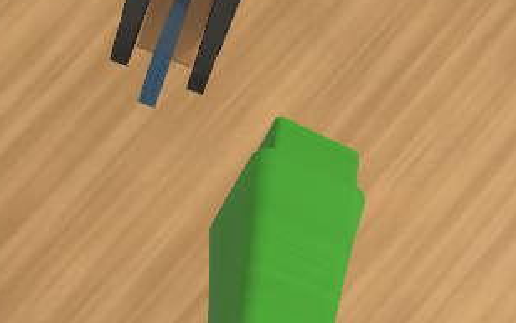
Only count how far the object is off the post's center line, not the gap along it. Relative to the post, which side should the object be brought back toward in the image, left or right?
Left
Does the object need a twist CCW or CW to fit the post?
It needs a 6° twist CCW.
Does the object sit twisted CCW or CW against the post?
It sits twisted 6° CW.
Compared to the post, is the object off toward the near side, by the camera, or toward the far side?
Toward the far side, 7.3 mm.
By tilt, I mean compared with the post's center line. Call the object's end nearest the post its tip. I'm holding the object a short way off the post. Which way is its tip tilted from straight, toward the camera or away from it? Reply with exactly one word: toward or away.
toward
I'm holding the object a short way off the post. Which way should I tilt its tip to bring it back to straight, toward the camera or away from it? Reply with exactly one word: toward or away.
away
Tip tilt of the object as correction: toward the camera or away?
As correction, the tip should be tilted 17° away from the camera.
